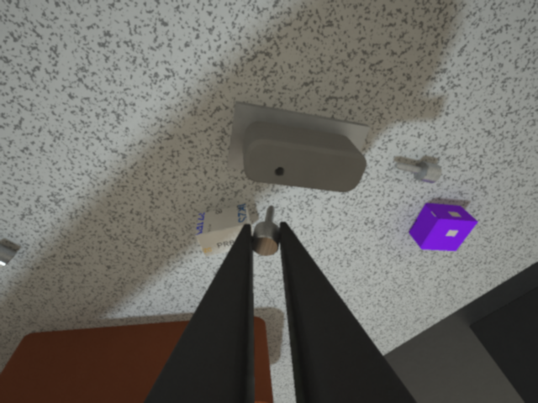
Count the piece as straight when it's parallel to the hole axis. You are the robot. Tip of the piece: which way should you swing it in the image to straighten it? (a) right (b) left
b

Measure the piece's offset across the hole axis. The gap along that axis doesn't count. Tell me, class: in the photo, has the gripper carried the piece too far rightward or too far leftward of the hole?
It has carried it too far leftward.

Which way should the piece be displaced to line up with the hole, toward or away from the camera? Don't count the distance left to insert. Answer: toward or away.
toward

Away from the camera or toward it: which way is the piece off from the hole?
away
